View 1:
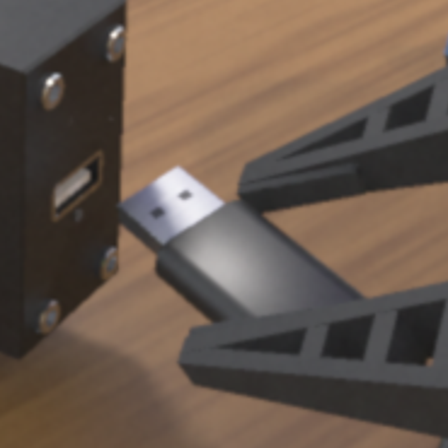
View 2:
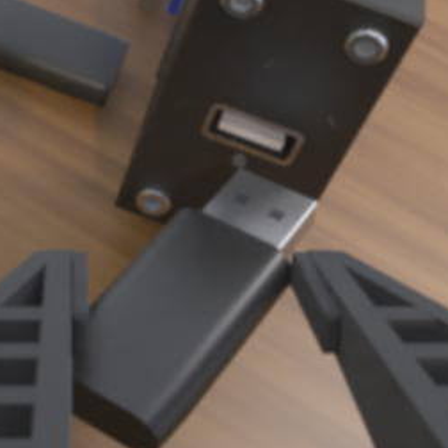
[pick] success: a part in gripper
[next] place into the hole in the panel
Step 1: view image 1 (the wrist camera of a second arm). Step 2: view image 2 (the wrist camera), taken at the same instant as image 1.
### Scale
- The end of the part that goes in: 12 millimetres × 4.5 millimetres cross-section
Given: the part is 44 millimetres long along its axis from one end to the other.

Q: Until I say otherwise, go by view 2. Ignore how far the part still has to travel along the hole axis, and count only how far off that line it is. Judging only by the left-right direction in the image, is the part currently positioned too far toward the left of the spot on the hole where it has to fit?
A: No
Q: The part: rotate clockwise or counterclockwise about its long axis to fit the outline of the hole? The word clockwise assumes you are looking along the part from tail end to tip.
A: Clockwise
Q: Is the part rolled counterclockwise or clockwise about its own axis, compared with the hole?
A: Counterclockwise
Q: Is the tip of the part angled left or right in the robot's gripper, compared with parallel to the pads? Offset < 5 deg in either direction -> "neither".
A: Right
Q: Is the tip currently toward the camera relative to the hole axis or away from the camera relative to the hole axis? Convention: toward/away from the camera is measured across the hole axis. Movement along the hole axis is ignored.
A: Away
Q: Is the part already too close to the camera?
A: No
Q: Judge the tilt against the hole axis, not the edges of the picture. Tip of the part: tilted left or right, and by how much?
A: Right by 21°
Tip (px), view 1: [149, 194]
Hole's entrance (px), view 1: [77, 185]
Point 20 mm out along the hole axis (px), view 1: [192, 227]
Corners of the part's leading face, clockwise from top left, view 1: [116, 204], [178, 165], [181, 185], [119, 224]
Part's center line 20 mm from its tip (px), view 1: [234, 266]
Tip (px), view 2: [277, 196]
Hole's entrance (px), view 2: [252, 134]
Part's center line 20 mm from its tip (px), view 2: [203, 282]
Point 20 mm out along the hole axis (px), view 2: [231, 229]
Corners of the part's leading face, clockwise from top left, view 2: [240, 167], [318, 201], [313, 225], [237, 190]
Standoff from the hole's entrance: 9.3 mm
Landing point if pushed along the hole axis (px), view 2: [284, 153]
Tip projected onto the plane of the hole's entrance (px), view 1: [96, 176]
